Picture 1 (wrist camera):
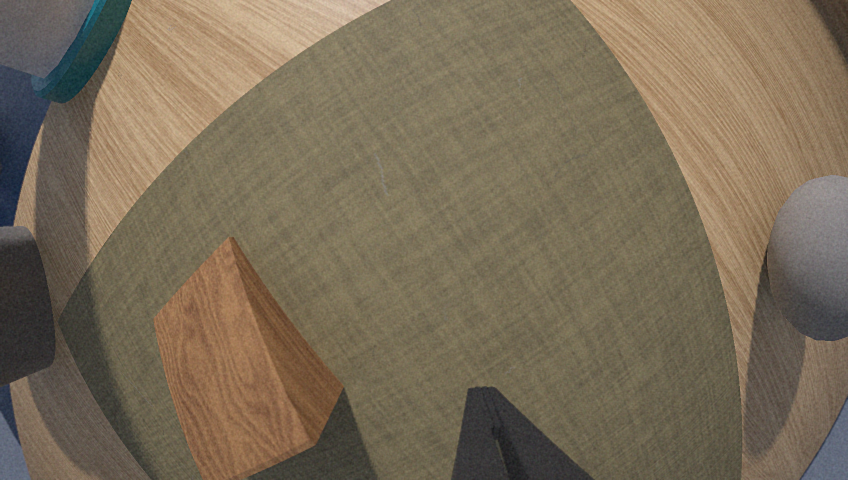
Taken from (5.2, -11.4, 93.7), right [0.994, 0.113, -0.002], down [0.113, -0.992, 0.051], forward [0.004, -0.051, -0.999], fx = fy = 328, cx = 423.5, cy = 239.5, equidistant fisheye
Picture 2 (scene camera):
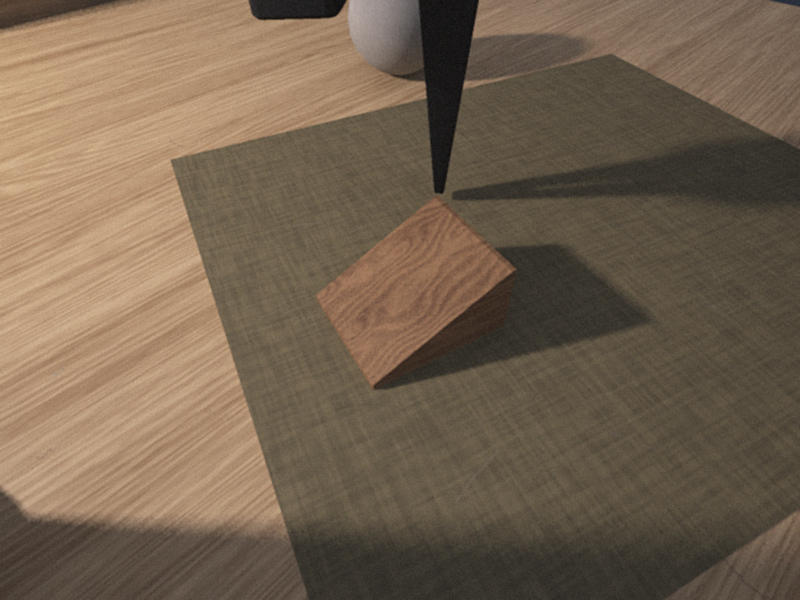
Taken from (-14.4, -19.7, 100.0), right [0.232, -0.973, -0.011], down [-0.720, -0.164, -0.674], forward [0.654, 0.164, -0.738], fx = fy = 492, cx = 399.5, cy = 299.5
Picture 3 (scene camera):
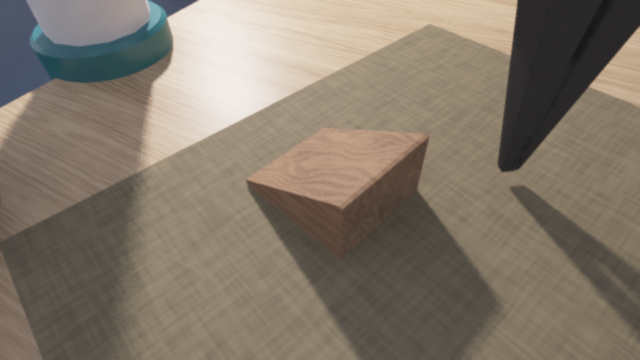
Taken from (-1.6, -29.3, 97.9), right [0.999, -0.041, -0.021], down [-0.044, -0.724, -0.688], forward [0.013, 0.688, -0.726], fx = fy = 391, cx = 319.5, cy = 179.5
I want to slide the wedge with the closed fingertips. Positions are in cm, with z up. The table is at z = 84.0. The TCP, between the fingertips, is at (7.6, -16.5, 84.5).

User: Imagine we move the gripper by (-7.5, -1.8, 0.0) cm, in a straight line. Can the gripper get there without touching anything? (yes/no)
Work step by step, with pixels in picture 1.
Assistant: Path of the gripper's tip: (480, 392) to (255, 402)
Height above the table: 0.5 cm to 0.5 cm
After 3.5 cm, a finger hits the wedge at (314, 444).
Answer: no
